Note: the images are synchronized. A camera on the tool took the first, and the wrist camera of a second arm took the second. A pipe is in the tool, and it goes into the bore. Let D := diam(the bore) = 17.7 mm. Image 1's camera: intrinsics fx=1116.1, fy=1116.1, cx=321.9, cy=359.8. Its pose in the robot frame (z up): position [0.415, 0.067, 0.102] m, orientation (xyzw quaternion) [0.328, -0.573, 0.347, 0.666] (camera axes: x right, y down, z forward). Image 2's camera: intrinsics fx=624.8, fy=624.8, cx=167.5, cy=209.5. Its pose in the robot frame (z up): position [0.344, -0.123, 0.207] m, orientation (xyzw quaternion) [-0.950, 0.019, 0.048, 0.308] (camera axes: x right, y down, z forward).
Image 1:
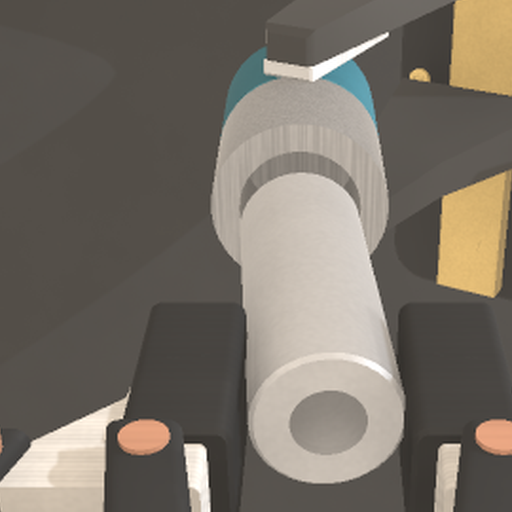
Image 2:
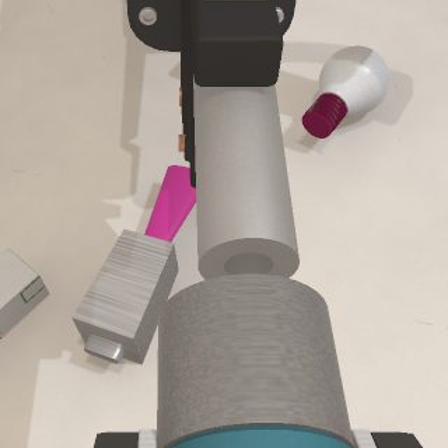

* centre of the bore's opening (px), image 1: (300, 208)
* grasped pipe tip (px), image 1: (300, 229)
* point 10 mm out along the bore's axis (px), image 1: (300, 239)
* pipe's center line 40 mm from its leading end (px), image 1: (324, 391)
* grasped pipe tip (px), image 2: (248, 265)
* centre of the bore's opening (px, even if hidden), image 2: (242, 320)
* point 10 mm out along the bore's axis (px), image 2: (237, 266)
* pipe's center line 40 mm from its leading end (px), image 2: (234, 95)
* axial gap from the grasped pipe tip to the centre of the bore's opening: 10 mm
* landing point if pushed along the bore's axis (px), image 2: (253, 320)
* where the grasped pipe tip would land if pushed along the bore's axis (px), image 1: (300, 197)
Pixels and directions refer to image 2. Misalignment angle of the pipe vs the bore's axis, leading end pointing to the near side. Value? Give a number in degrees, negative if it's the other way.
-3
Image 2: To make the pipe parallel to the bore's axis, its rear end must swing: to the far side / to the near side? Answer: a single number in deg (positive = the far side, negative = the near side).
3
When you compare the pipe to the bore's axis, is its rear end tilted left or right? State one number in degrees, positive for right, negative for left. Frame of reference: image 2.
1
